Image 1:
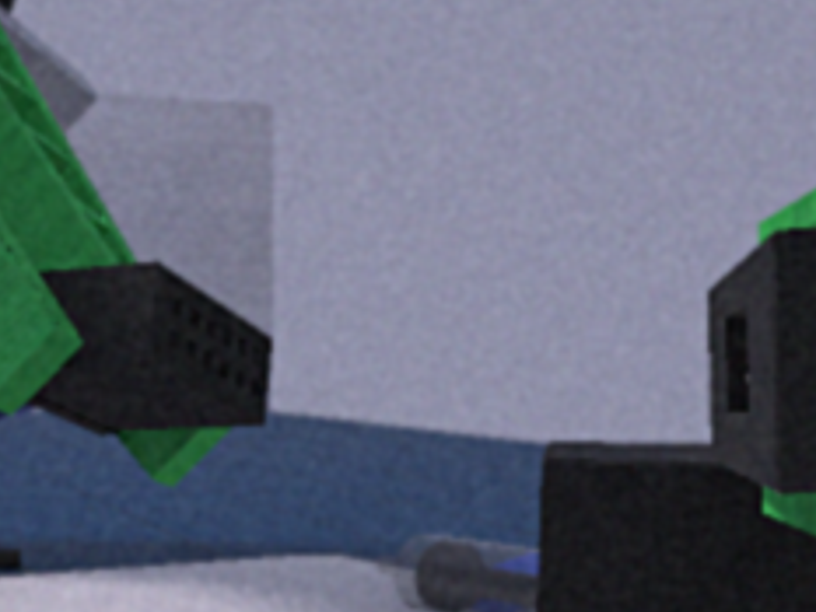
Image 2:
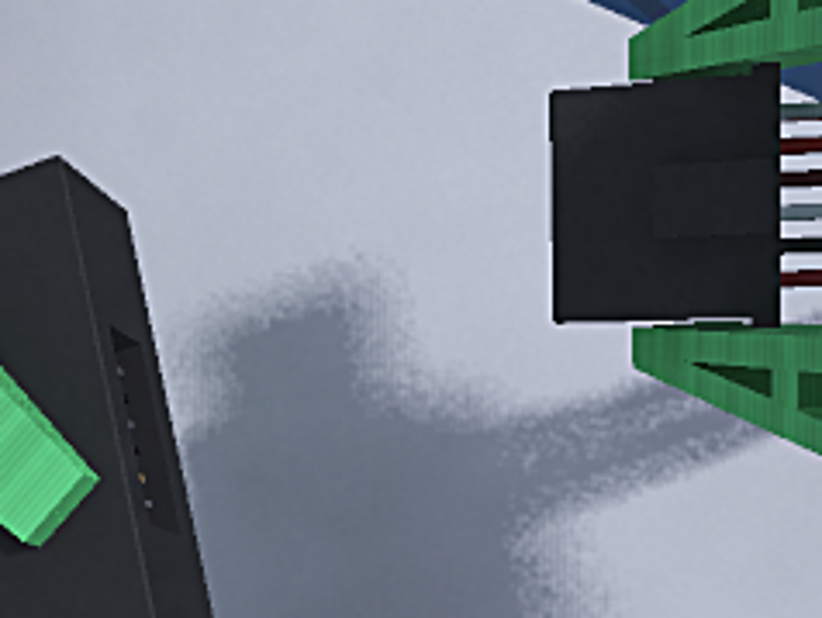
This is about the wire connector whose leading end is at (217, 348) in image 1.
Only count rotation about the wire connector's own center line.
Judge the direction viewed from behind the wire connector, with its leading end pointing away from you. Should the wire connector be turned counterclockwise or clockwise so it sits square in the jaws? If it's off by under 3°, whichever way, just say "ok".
ok
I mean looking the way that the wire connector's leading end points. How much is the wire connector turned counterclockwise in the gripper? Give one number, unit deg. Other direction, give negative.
-1
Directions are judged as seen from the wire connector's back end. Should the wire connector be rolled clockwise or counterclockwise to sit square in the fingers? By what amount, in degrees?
counterclockwise, 1°
